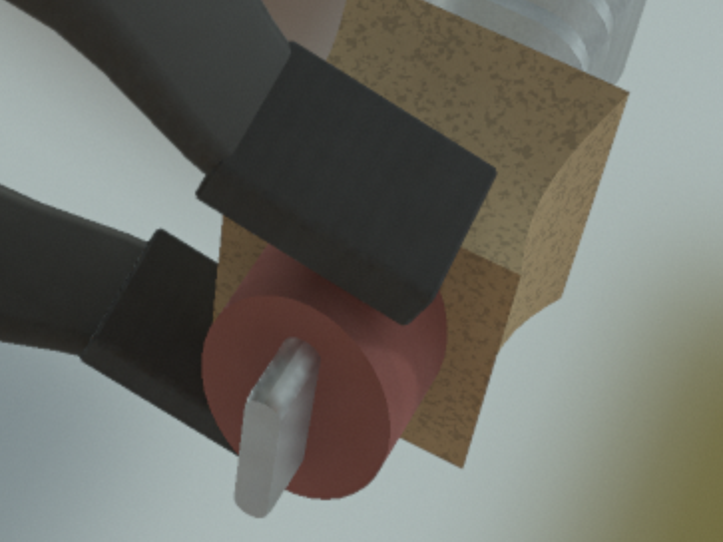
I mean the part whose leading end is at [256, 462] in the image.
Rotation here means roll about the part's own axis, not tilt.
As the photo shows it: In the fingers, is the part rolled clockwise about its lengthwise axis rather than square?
No
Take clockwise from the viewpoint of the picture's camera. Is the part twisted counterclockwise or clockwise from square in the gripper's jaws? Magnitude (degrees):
Counterclockwise, 18°
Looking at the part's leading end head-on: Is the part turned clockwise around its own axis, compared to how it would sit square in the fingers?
No
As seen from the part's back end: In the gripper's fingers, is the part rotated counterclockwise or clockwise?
Clockwise
